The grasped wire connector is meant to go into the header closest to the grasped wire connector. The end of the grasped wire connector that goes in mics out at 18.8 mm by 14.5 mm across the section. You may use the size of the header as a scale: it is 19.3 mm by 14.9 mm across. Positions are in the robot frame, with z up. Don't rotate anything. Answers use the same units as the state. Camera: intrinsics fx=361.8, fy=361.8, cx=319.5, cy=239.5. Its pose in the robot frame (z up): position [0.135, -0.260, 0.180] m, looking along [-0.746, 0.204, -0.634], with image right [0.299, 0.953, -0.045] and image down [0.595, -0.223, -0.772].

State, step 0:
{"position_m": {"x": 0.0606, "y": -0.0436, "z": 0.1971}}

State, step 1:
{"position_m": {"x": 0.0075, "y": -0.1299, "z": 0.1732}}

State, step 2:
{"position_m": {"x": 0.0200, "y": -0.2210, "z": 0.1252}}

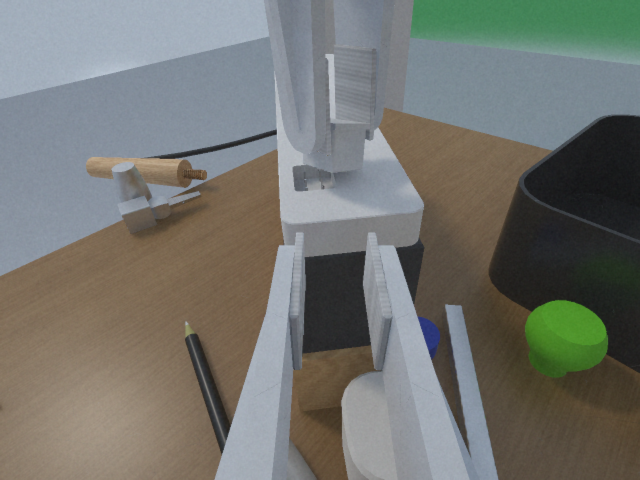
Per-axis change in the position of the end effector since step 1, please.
{"x": 0.0125, "y": -0.0911, "z": -0.0480}
